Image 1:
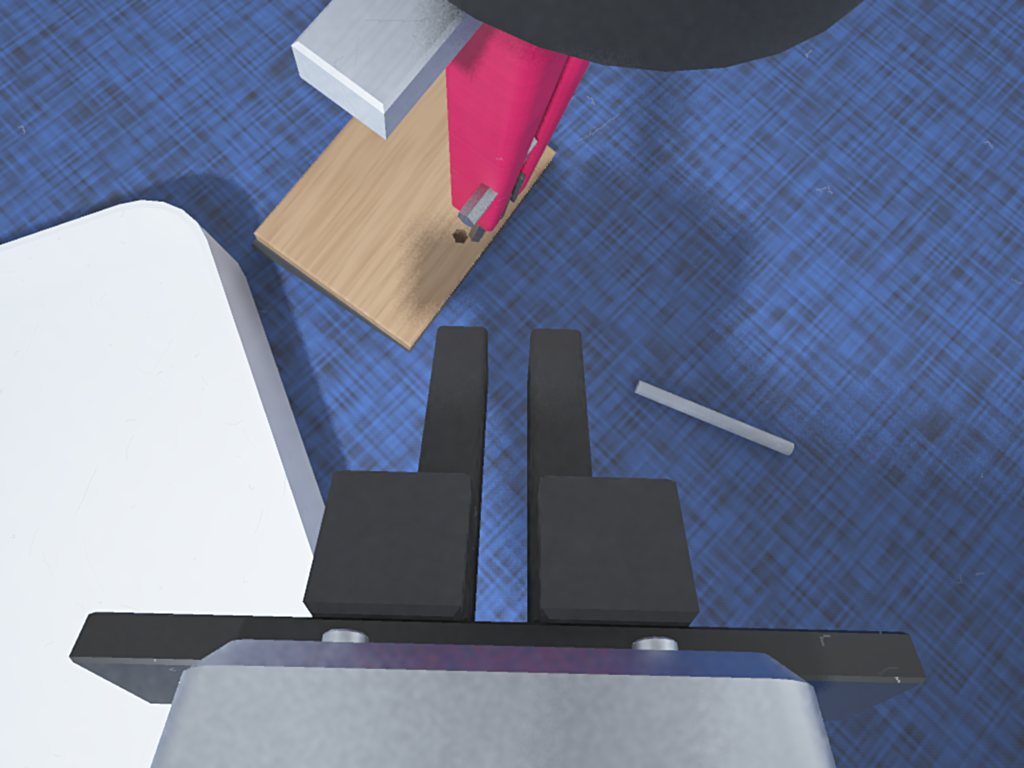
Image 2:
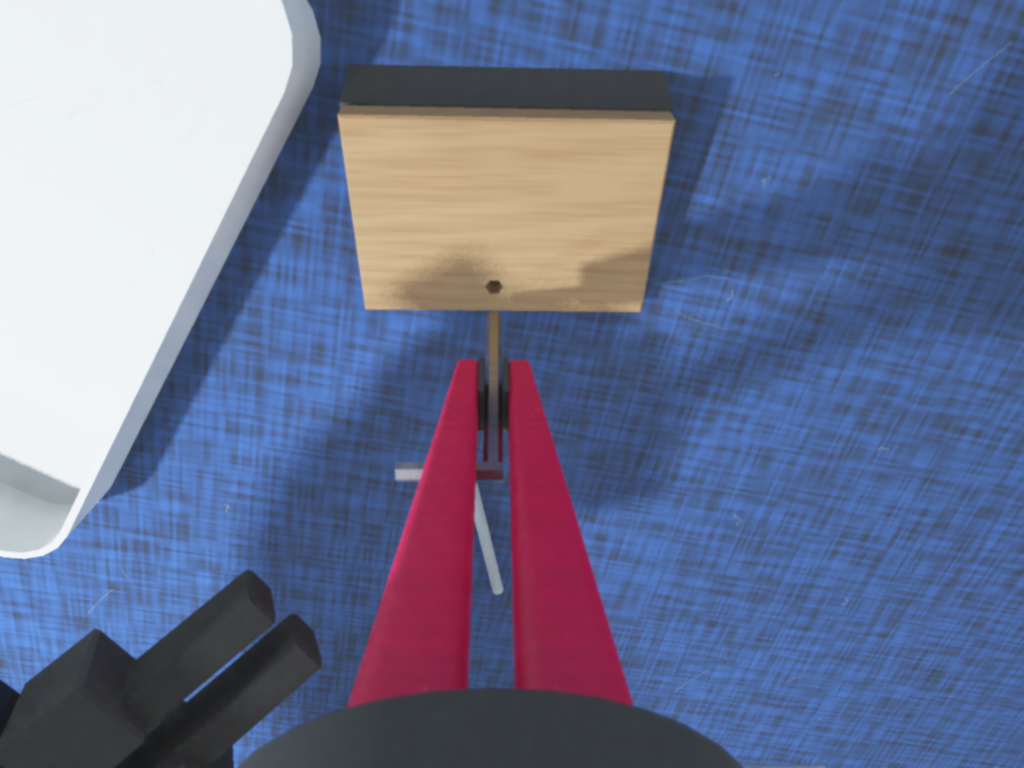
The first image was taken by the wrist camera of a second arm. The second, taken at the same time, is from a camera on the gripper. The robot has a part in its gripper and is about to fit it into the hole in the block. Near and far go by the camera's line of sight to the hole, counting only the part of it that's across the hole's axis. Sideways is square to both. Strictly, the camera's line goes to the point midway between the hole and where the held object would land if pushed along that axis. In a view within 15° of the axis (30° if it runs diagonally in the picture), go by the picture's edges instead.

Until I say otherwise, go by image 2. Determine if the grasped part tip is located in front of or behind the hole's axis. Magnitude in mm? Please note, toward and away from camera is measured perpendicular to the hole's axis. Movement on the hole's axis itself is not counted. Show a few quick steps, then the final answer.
Image 2: tip at (493, 316), hole at (494, 287)
Image 1: tip at (475, 235), hole at (460, 235)
Let g be the gap along the axis, d the offset away from image 2's camera, and s the offset to the right in image 2
s ≈ -0.1 mm
In image 2 it looks 9.6 mm out along the axis: 0.53 g + 0.85 d = 9.6
In image 1 it looks 5.0 mm across the axis (right is positive): 0.98 d + 0.21 s = 5.0
Solving: g = 9.9 mm, d = 5.1 mm
Answer: 5.1 mm behind
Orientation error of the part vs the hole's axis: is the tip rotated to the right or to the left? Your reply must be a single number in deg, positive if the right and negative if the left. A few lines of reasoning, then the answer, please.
Tip at (493, 316)
50 mm back along its center line: (493, 416)
If it were straight, that would be at (493, 416)
The difference has a component of 0.0 px to the left
At about 3.53 px/mm, that's 0.0 / 3.53 = 0.0 mm
Its rear end leans asin(0.0 / 50) = 0° that way
Answer: 0
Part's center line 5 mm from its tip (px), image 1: (477, 231)
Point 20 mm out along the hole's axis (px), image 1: (468, 217)
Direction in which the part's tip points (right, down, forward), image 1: [-0.23, 0.08, 0.97]
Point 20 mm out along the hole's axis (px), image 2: (494, 320)
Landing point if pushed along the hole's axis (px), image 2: (494, 299)
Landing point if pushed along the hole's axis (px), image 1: (471, 244)
